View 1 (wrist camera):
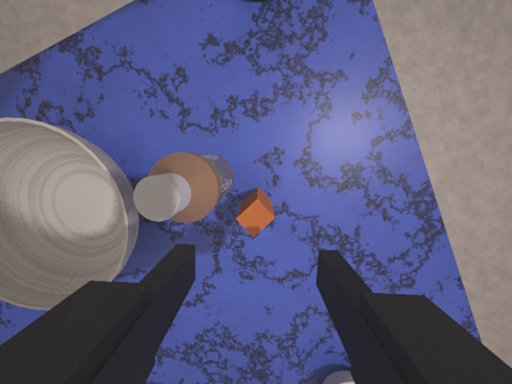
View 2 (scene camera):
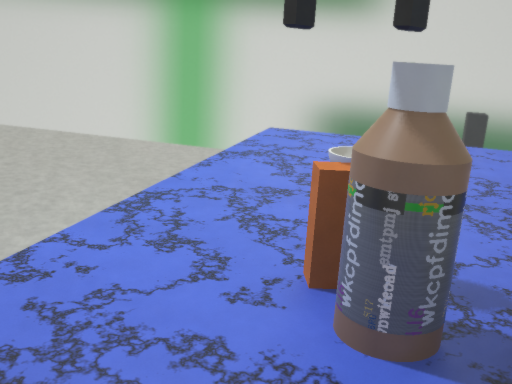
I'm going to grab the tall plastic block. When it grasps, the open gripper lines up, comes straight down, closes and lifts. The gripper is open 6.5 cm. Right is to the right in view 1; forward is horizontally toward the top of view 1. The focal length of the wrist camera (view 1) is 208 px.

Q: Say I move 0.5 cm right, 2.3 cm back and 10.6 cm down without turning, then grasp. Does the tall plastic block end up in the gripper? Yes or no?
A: No
